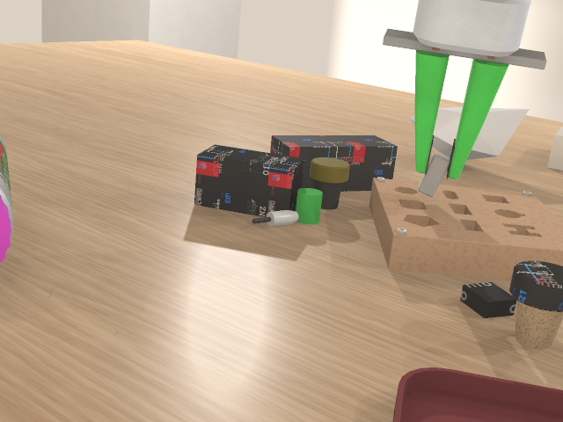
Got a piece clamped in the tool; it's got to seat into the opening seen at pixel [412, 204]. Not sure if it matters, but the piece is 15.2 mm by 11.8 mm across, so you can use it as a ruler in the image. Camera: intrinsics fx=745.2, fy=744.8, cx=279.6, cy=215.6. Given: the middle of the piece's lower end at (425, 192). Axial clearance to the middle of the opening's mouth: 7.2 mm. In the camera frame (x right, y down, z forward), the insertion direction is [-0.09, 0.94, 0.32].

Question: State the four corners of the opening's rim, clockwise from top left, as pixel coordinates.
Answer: (398, 198), (422, 201), (427, 210), (402, 207)

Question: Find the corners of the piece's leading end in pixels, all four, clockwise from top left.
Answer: (418, 187), (432, 193), (431, 197), (418, 191)

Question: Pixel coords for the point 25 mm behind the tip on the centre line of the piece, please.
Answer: (440, 160)

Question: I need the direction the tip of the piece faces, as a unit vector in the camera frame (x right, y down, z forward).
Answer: [-0.37, 0.88, 0.30]

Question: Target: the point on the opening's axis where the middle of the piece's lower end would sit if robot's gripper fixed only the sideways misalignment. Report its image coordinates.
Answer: (414, 194)

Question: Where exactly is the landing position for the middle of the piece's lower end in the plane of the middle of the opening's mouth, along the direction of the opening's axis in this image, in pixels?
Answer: (423, 201)

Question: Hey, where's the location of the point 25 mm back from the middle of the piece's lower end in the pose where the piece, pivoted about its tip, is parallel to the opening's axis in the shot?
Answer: (430, 157)

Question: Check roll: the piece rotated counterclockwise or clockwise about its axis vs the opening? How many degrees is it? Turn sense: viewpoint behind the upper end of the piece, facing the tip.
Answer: Clockwise, 12°

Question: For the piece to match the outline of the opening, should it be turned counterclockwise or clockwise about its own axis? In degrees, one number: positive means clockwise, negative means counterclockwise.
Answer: -12

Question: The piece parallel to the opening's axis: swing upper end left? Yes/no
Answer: Yes

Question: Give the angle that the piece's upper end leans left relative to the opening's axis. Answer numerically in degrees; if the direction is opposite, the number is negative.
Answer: -16

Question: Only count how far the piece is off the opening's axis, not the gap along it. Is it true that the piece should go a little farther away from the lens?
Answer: No

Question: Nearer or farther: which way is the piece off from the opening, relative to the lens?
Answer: Farther
